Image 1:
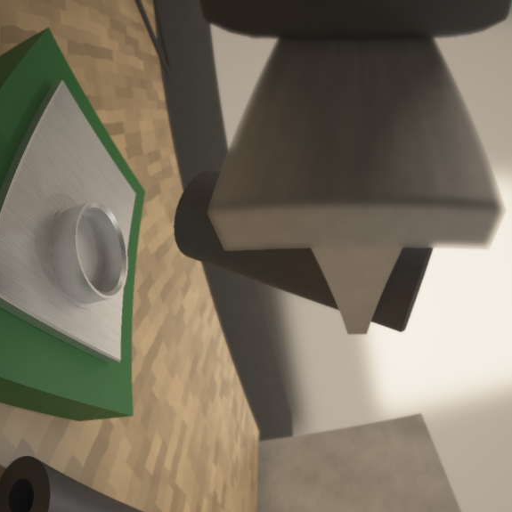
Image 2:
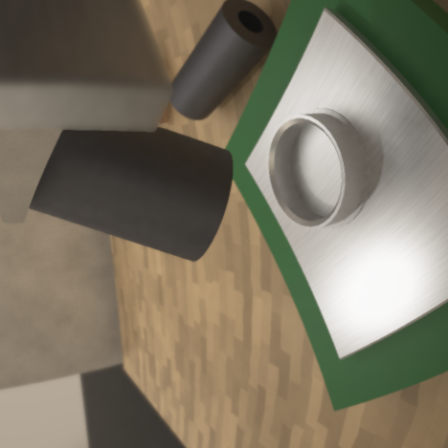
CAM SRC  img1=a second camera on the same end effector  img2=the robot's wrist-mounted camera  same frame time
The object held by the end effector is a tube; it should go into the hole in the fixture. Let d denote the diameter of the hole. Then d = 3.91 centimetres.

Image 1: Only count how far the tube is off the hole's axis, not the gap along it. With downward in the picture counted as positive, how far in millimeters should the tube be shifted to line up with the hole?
+3.8 mm
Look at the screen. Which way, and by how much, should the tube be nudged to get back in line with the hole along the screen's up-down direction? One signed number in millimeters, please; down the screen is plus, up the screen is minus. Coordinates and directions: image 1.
+3.8 mm
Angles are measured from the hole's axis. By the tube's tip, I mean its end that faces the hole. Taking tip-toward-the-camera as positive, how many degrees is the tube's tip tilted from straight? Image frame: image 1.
-23 degrees
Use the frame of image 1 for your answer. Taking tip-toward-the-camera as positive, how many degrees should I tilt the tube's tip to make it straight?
23 degrees
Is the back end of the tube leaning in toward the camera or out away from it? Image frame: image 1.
toward
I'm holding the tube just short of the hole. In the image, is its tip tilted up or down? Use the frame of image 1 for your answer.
Up
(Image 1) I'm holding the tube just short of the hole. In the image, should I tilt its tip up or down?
Down
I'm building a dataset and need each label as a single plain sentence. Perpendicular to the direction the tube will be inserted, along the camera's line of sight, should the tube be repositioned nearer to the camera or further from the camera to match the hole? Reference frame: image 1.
It should be repositioned nearer to the camera.
